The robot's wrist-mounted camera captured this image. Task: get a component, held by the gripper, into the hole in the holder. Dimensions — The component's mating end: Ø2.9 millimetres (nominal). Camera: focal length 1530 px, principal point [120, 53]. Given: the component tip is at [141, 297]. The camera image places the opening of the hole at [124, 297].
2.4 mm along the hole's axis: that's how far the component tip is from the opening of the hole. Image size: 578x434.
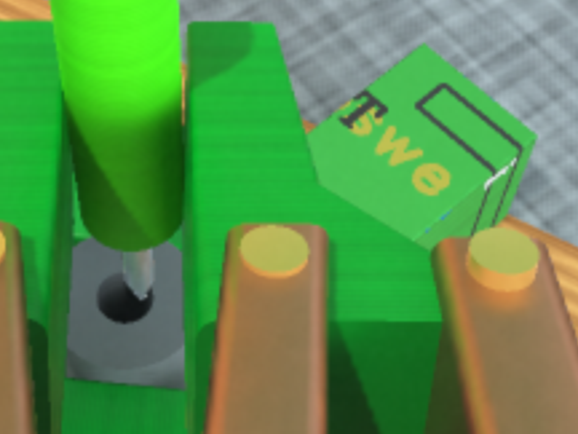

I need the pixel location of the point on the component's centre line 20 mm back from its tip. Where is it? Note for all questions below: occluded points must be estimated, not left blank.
[131, 188]
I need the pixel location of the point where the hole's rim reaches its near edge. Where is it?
[124, 323]
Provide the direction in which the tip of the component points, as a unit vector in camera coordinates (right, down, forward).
[0.05, 0.61, 0.79]
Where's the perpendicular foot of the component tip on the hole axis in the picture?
[124, 285]
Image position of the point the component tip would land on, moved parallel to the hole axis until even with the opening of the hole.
[141, 309]
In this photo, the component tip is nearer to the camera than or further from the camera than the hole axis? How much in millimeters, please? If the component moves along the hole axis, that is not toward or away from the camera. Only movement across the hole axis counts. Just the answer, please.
Nearer, 1.3 mm
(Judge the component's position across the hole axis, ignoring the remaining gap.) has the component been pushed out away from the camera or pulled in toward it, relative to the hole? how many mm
pulled in toward the camera, 1.3 mm
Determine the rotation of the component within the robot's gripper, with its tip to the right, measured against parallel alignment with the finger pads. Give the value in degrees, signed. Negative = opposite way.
+3
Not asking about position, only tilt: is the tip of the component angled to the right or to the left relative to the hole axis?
Right
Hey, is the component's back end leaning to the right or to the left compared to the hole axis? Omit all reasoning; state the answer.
Left
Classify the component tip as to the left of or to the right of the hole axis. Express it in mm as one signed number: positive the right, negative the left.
+1.6
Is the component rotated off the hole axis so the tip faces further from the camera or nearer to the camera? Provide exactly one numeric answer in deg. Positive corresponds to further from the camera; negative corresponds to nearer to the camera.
-1
